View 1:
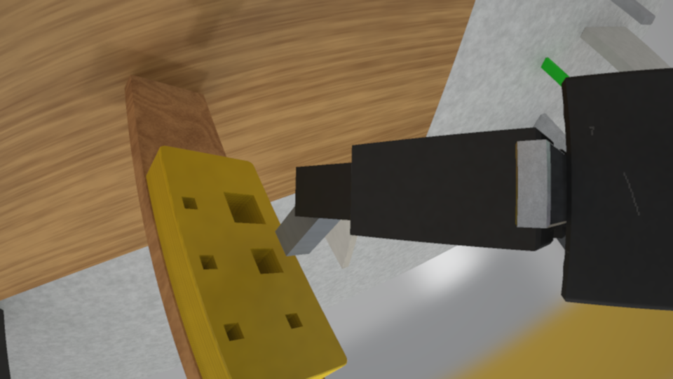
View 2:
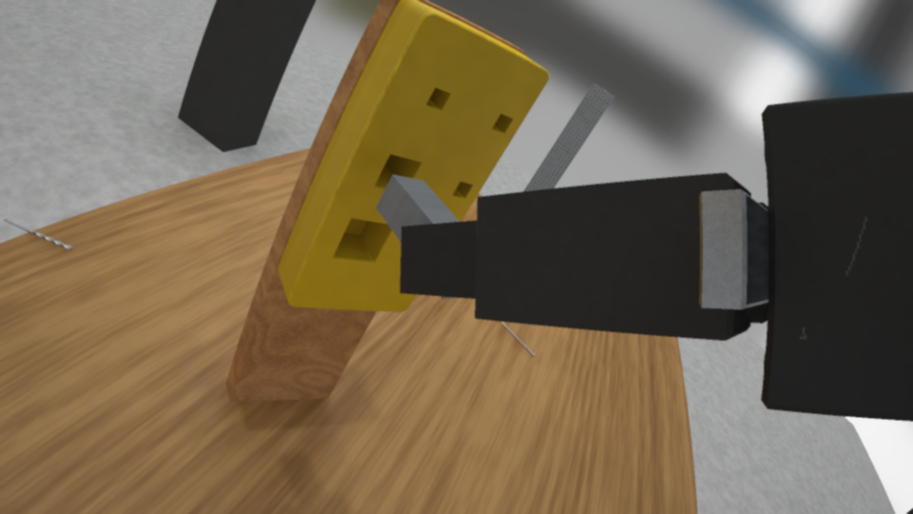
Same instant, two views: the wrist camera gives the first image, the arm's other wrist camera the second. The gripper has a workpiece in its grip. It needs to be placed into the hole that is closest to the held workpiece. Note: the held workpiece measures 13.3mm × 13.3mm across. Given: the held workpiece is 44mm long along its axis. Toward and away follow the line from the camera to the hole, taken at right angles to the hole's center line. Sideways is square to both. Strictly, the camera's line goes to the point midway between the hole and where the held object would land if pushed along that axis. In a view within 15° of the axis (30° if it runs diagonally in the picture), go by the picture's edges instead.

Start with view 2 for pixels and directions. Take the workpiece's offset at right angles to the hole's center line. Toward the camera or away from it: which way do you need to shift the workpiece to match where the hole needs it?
Away
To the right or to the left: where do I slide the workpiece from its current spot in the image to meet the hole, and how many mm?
To the right, 3 mm
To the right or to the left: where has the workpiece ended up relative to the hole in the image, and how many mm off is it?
To the left, 3 mm
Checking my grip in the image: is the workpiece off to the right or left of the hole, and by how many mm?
Left, 3 mm
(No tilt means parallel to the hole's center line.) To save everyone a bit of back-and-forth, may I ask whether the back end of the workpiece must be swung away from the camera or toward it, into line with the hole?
Toward
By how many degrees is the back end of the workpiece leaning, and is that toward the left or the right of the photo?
4°, toward the right.
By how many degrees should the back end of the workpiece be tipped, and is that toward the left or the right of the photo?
4°, toward the left.
